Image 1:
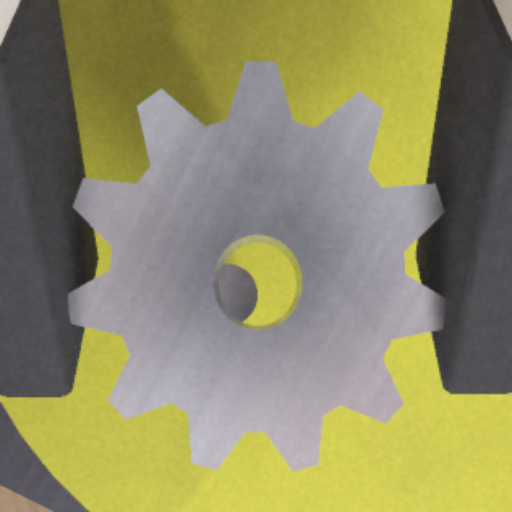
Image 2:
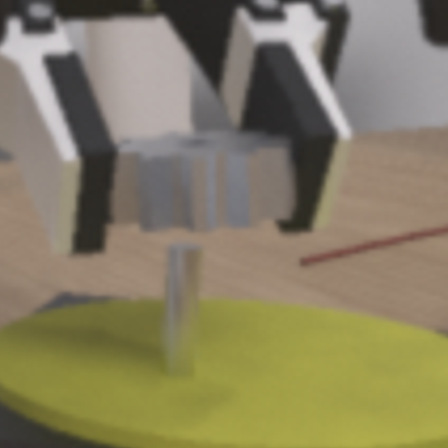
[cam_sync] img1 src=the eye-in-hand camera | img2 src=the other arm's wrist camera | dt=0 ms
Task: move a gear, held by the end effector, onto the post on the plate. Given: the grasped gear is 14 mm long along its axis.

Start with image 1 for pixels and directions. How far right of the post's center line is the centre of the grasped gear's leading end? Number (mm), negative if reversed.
3
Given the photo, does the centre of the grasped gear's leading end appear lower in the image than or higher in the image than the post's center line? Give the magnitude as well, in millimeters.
higher, 1 mm
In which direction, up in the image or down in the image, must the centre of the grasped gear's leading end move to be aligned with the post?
down
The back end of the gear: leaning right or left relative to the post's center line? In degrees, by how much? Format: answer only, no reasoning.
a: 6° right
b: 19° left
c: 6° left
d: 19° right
c
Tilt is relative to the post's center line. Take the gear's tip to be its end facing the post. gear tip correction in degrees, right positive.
-6
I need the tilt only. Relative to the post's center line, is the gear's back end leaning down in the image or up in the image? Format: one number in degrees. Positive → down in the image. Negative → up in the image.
0
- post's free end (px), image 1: (228, 295)
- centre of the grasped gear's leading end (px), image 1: (257, 284)
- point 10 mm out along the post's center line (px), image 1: (235, 295)
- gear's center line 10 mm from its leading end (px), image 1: (257, 283)
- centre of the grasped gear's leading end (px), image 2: (198, 214)
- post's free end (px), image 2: (185, 246)
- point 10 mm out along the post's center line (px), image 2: (188, 196)
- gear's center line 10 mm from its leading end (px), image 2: (197, 163)
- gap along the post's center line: 6 mm
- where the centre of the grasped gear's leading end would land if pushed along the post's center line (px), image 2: (196, 245)
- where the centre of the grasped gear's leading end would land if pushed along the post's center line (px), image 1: (252, 285)
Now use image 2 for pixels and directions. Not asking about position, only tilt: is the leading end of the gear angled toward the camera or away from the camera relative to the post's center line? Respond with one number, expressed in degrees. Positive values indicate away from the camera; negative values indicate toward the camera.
1
